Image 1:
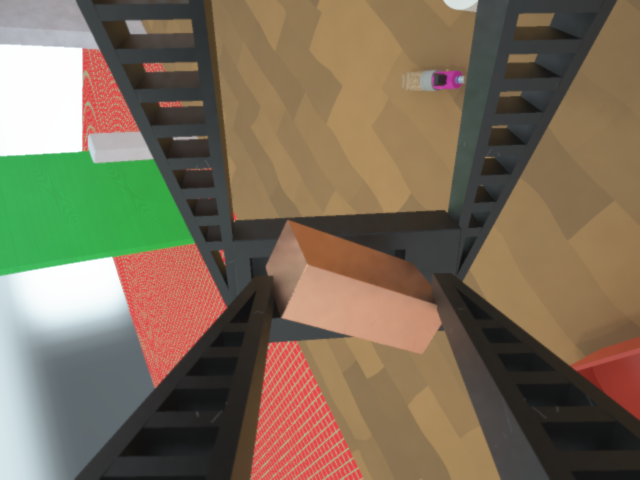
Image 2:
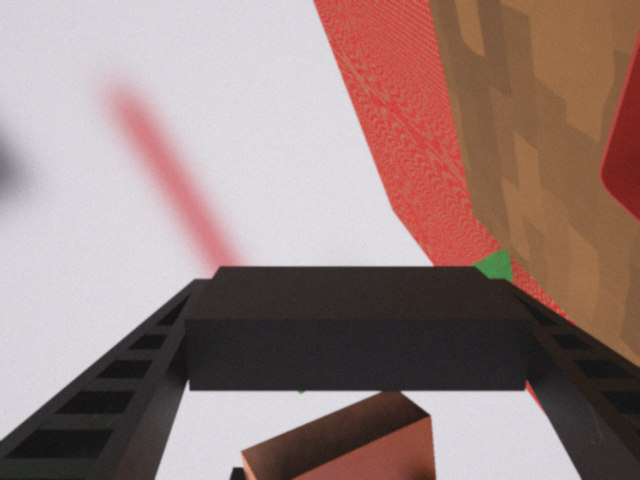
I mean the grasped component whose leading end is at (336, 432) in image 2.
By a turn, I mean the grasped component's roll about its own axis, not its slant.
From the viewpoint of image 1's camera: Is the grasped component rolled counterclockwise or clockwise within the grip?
clockwise

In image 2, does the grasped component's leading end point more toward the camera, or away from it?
toward

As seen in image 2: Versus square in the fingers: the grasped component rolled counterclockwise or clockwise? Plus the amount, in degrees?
counterclockwise, 27 deg

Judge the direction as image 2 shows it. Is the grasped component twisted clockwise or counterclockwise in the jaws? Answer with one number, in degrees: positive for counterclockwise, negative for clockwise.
27
